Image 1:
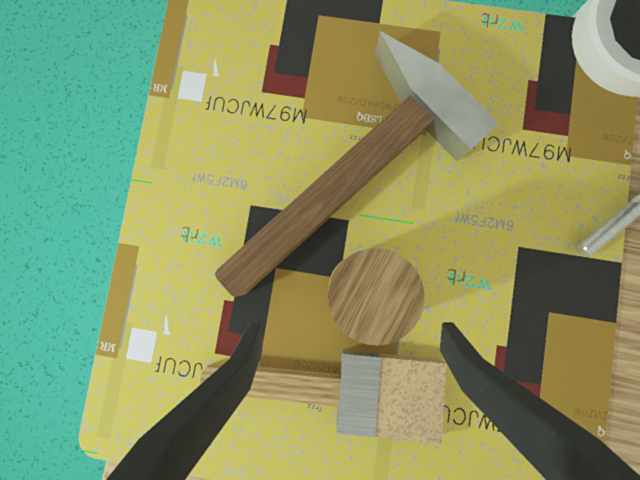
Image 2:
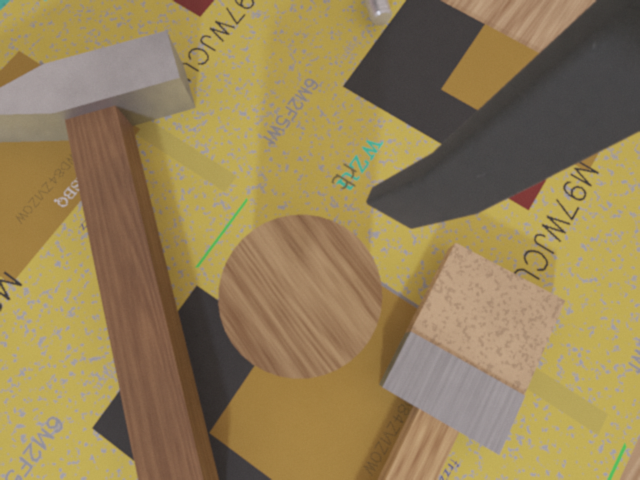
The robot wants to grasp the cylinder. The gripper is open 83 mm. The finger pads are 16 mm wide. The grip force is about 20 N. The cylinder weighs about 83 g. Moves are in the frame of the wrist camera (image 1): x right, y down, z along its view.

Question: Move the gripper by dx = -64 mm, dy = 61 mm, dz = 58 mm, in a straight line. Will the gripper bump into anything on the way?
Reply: No.
